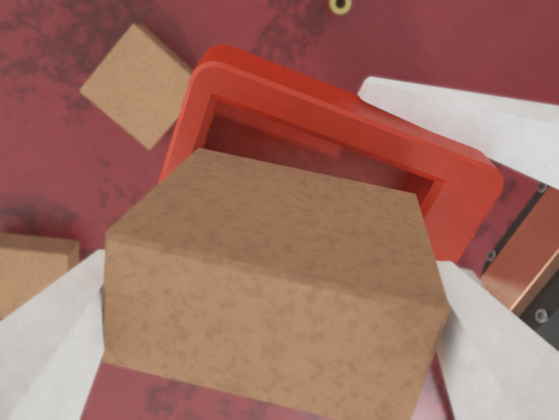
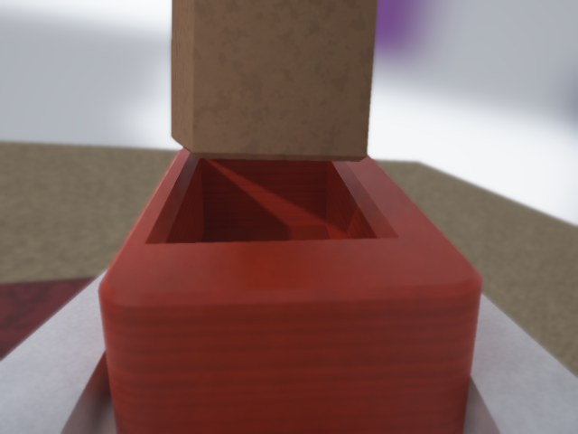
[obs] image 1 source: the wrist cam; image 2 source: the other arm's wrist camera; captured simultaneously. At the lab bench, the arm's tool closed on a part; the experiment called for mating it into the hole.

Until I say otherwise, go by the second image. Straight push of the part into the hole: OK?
Not yet. Swing the part's back end 3° left and 9° to the near side, pivoting on its leading end. Roll it 11° clockwise, as seen from its back end. Shift the part 4.0 mm right. Then guide it straight in.
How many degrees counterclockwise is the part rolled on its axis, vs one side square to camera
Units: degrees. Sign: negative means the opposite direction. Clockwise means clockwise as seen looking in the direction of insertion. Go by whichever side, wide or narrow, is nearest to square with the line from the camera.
+11
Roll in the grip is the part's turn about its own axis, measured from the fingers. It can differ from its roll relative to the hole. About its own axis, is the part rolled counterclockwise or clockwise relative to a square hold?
Clockwise
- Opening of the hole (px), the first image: (307,196)
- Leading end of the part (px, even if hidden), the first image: (296,216)
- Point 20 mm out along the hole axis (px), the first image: (309,231)
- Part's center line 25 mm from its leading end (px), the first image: (284,256)
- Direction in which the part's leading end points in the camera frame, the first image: [0.14, -0.36, 0.92]
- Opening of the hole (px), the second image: (267,179)
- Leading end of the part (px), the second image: (247,149)
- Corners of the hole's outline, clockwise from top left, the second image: (199,148), (327,146), (383,233), (160,238)
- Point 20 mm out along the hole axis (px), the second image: (266,79)
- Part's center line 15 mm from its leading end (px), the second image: (249,73)
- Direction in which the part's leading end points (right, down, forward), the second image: [-0.04, 0.98, 0.17]
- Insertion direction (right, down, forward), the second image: [0.00, 0.95, 0.33]
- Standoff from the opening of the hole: 6.1 mm
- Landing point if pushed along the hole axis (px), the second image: (248,177)
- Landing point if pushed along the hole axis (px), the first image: (295,206)
